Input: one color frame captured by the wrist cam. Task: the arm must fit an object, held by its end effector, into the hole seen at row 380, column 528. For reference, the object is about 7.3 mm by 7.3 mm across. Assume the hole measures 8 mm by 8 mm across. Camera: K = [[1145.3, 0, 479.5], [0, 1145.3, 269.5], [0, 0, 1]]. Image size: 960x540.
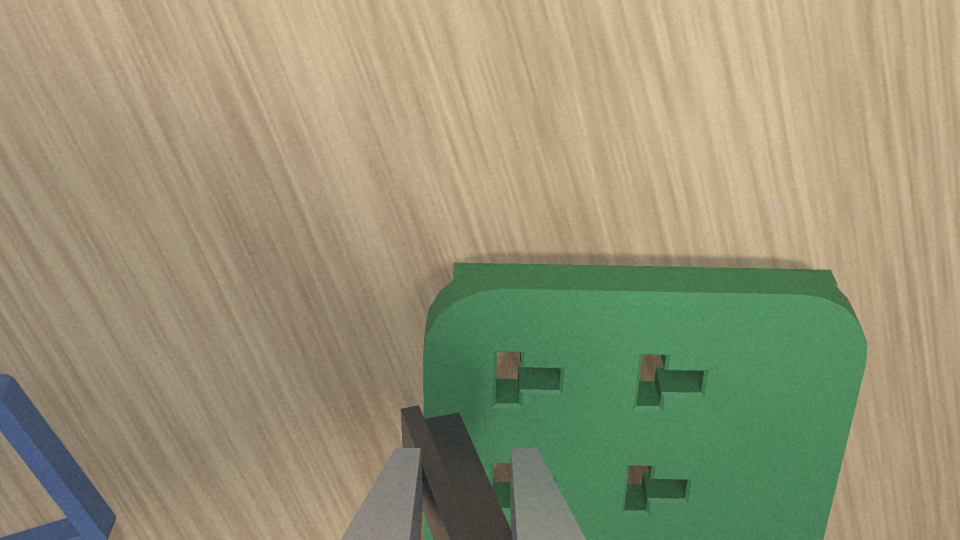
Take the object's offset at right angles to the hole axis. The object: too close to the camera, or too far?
Too far
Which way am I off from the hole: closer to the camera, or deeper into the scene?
Deeper into the scene.
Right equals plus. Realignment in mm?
12 mm
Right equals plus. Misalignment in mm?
-12 mm
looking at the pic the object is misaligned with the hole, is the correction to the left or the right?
to the right
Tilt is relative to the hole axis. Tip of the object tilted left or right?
Left
